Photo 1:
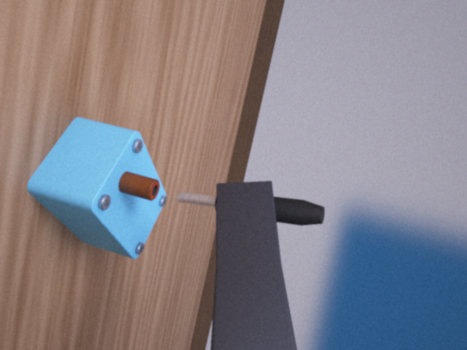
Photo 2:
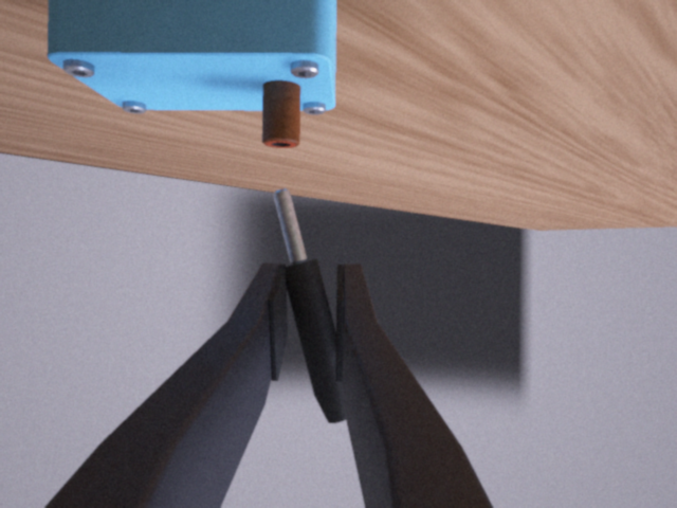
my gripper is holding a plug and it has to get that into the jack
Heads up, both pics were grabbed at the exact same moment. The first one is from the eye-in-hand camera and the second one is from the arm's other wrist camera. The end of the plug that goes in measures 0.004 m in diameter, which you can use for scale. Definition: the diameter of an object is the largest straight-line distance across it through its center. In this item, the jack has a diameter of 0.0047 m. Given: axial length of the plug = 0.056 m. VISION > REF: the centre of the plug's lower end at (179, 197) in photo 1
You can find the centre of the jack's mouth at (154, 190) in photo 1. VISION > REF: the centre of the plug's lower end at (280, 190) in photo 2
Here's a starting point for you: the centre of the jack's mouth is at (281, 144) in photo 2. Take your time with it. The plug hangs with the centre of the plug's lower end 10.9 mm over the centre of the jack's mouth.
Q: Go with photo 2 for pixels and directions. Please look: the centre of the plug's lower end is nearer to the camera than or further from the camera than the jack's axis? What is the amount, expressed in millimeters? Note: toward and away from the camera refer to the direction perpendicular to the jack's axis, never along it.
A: 0 mm

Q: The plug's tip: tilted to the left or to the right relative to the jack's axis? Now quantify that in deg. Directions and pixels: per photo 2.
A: 15 deg left

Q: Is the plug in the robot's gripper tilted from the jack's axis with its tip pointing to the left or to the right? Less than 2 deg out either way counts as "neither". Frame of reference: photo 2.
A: left
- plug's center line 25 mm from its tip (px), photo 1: (237, 204)
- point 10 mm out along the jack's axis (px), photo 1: (177, 196)
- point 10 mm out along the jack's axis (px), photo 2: (280, 186)
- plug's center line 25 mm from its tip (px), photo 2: (306, 291)
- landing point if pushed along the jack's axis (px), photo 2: (281, 144)
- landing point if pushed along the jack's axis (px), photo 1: (155, 190)
